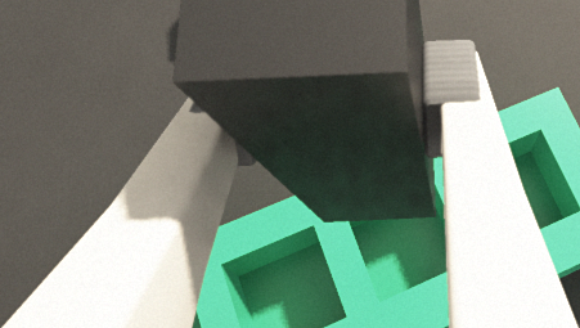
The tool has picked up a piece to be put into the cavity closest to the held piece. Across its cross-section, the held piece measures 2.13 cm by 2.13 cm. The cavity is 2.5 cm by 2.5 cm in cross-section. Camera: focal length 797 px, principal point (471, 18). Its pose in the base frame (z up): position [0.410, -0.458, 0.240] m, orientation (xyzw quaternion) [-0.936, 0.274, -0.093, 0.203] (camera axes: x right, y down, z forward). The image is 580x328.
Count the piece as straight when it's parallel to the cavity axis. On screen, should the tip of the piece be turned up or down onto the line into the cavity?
down

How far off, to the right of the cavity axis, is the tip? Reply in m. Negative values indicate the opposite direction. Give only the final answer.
-0.0046

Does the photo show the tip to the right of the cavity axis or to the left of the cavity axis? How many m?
Left, 0.0046 m

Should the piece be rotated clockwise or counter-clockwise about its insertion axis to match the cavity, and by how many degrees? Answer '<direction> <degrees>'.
counter-clockwise 21

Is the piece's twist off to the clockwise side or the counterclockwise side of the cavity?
clockwise

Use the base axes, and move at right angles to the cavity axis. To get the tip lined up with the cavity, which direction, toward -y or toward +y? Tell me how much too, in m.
-y, 0.0049 m

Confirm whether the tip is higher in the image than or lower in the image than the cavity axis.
Higher

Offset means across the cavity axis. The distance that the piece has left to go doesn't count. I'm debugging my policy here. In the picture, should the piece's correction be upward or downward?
Downward

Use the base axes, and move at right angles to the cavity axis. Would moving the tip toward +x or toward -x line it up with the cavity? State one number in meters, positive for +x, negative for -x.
0.0023

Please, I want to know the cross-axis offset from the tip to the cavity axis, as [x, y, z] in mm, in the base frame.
[2.3, -4.9, 0.0]

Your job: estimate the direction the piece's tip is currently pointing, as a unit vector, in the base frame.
[0.07, 0.01, -1.00]
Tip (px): (379, 164)
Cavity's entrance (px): (406, 236)
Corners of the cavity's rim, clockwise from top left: (344, 211), (431, 175), (468, 261), (379, 302)
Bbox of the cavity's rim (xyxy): [344, 175, 468, 302]
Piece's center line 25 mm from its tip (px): (365, 132)
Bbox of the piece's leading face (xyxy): [324, 109, 435, 222]
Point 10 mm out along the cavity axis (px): (405, 229)
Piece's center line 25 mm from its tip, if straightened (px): (373, 125)
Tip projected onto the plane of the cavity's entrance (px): (389, 225)
